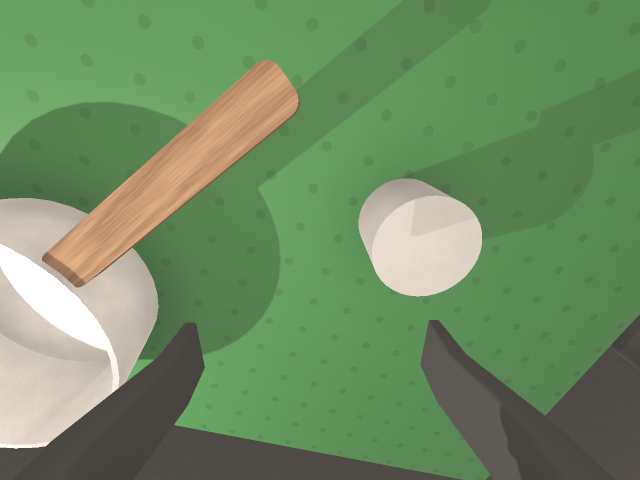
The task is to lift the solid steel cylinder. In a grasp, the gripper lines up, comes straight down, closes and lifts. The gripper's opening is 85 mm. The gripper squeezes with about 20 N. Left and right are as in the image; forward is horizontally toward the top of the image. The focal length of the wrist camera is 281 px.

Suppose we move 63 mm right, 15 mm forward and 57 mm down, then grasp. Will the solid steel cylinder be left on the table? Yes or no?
No
